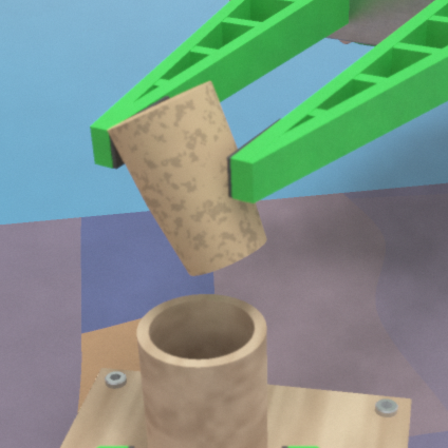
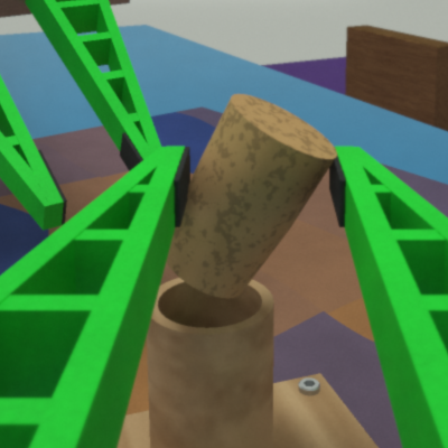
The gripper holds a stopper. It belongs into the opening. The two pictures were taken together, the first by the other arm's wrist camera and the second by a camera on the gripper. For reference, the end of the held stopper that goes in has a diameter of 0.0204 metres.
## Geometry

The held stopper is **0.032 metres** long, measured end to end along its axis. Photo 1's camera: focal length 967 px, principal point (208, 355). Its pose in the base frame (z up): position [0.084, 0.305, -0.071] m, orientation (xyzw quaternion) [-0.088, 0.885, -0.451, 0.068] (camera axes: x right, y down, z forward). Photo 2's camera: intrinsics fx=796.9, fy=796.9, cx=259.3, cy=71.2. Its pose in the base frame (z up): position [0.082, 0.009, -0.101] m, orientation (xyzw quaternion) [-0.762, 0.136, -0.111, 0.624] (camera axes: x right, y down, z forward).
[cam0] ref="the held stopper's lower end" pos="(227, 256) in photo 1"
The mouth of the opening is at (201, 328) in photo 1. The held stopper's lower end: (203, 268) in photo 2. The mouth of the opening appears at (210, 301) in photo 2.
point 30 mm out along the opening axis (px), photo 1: (194, 190)
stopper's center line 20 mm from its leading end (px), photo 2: (253, 179)
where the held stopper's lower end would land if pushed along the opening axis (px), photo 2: (204, 325)

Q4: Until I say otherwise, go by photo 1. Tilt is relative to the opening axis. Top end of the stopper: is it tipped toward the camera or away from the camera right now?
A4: away

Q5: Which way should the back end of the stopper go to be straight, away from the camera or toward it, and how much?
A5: Toward the camera, 18 degrees.

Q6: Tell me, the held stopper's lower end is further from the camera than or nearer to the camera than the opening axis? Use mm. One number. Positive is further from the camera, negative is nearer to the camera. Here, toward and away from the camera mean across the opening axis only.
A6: +8
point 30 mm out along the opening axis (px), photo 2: (208, 158)
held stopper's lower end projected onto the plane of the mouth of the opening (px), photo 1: (229, 306)

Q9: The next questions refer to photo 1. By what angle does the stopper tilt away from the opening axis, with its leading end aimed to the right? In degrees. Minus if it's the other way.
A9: +22
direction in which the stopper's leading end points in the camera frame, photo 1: [0.41, 0.87, 0.28]
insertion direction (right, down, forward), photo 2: [0.00, 0.98, 0.20]

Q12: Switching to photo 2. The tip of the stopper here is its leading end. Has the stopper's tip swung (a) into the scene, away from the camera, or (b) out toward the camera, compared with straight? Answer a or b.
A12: a

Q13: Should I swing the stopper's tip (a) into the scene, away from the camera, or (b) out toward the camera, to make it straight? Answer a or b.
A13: b
